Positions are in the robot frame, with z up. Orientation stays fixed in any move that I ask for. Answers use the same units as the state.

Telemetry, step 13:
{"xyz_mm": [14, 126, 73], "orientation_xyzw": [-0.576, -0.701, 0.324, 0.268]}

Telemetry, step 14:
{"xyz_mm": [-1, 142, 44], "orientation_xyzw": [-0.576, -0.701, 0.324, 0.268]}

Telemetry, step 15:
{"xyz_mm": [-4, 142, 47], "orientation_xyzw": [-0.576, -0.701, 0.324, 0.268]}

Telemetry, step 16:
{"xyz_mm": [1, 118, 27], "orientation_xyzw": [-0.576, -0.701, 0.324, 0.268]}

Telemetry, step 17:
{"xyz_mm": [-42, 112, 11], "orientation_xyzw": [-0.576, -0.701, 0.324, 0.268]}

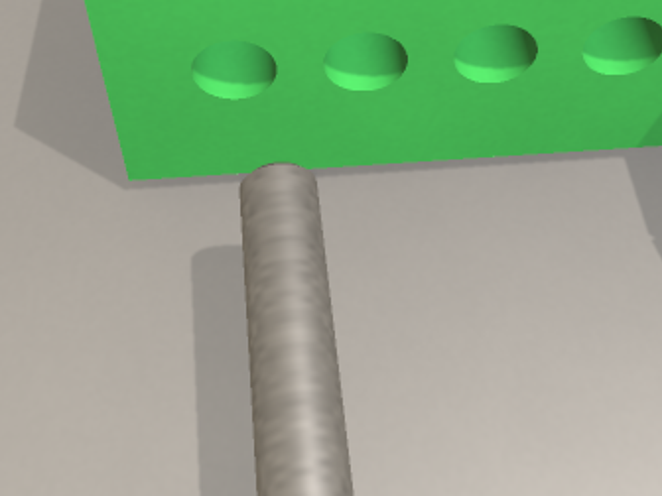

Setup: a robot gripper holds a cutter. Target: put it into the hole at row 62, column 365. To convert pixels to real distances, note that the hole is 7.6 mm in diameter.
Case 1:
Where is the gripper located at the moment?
[-42, 112, 11]
